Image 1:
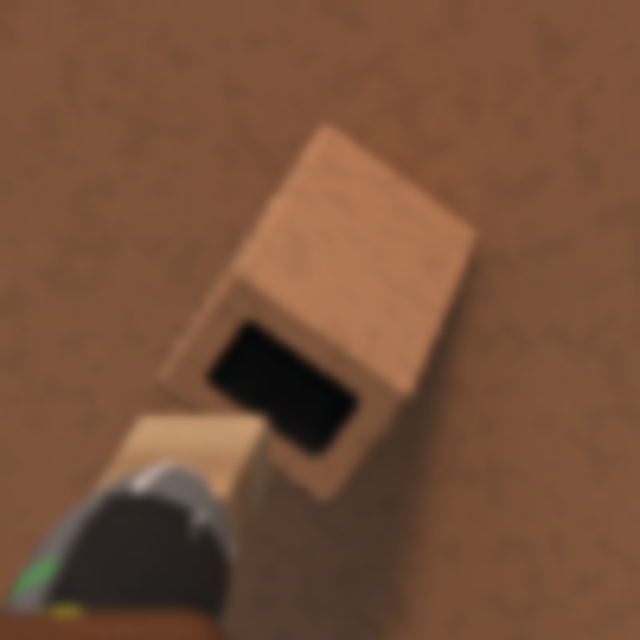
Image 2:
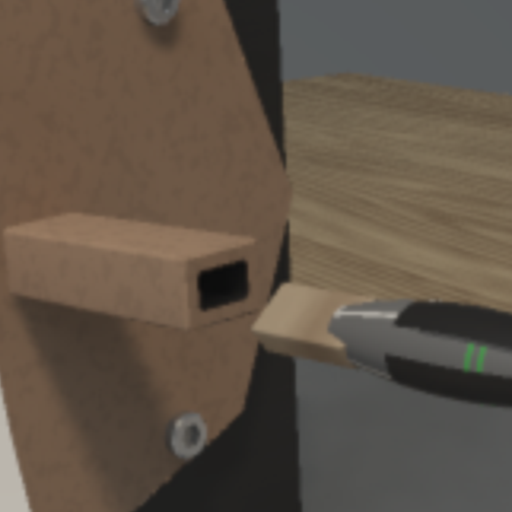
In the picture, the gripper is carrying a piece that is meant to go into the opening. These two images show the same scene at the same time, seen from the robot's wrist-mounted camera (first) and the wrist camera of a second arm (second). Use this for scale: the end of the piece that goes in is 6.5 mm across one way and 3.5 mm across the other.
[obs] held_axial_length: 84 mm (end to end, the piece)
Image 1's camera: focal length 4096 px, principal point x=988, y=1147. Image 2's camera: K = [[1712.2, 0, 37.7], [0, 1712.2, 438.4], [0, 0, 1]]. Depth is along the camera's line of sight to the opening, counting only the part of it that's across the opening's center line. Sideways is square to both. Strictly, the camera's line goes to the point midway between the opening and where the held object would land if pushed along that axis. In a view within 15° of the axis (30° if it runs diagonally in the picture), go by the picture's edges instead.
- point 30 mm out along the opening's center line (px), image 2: x=446, y=324
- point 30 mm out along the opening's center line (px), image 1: x=182, y=581
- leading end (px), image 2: x=274, y=316
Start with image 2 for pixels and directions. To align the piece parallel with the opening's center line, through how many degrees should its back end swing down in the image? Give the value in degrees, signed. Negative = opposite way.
0
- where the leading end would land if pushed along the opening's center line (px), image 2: x=212, y=304
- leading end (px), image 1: x=206, y=450
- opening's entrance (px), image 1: x=283, y=390
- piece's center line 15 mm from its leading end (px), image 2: x=387, y=338
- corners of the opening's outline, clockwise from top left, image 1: x=246, y=314, x=366, y=399, x=319, y=464, x=200, y=380
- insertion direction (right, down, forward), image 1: [0.00, -0.46, 0.89]
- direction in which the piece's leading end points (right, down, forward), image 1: [0.00, -0.46, 0.89]
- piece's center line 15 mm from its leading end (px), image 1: x=151, y=547
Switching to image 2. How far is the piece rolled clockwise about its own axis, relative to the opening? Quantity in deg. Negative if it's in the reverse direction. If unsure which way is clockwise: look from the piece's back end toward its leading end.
-38
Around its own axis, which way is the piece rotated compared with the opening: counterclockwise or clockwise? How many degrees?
38 deg counterclockwise
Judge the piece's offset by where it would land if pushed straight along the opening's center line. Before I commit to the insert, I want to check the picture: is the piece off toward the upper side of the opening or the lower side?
It's off toward the lower side in the picture.
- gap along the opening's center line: 9.3 mm
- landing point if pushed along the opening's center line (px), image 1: x=236, y=396
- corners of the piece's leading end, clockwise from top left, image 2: x=283, y=281, x=299, y=303, x=265, y=351, x=249, y=329
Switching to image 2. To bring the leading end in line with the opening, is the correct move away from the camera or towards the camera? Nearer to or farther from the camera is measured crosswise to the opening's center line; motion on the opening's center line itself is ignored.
away
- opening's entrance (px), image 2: x=223, y=285
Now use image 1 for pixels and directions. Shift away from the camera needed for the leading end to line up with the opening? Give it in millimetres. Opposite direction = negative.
-1.6
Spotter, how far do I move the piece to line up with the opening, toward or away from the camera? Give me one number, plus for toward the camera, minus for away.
+1.6 mm
